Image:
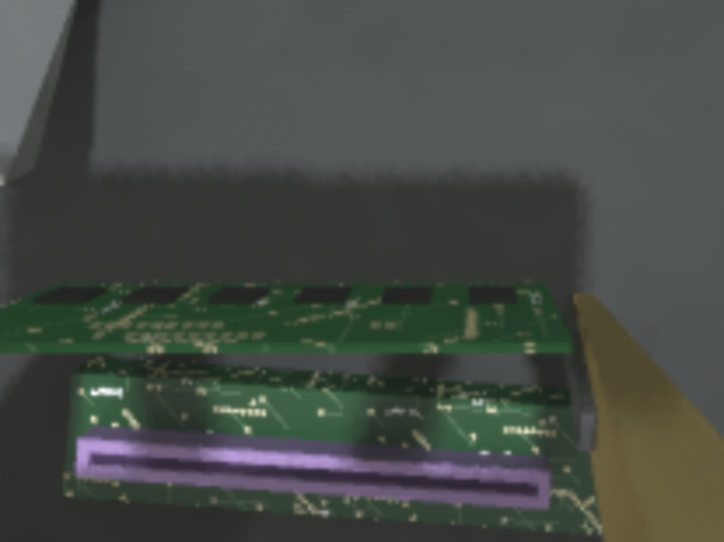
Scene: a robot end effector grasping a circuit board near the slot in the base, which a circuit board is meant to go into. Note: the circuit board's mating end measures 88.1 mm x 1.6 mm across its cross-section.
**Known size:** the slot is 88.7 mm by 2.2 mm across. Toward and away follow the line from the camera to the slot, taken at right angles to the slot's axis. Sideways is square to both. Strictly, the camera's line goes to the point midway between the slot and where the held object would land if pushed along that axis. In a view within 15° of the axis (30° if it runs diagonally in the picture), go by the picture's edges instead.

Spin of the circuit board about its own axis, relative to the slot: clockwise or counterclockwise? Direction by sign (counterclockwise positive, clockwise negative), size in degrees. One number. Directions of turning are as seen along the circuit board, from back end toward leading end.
+4

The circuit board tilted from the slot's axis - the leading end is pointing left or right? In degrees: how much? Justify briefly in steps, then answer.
Leading end at (305, 285)
30 mm back along its center line: (264, 326)
If it were straight, that would be at (264, 329)
The difference has a component of 1.6 px left
At about 6.78 px/mm, that's 1.6 / 6.78 = 0.2 mm
Its back end leans asin(0.2 / 30) = 0° that way
Answer: 0 deg

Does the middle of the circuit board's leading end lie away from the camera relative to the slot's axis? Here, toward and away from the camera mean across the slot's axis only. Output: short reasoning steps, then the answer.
Leading end at (305, 285), slot at (313, 474)
Gap along the axis ≈ 11.6 mm
Pushed straight in, it lands at (317, 273)
Its miss has a component of 176.3 px toward the camera
Scale that way ≈ 5.05 px/mm
Offset = 176.3 / 5.05 = 34.9 mm
Answer: No

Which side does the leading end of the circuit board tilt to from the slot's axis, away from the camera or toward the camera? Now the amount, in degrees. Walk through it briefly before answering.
Leading end at (305, 285)
30 mm back along its center line: (264, 326)
If it were straight, that would be at (264, 329)
The difference has a component of 2.7 px toward the camera
At about 6.76 px/mm, that's 2.7 / 6.76 = 0.4 mm
Its back end leans asin(0.4 / 30) = 1° that way, so its leading end points away from the camera
Answer: 1 deg away

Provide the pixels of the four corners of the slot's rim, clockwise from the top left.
(97, 454), (529, 484), (528, 495), (97, 465)

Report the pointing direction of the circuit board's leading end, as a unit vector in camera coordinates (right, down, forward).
[0.00, 0.01, 1.00]

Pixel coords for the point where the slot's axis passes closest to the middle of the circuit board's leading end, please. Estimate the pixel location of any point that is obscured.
(301, 502)
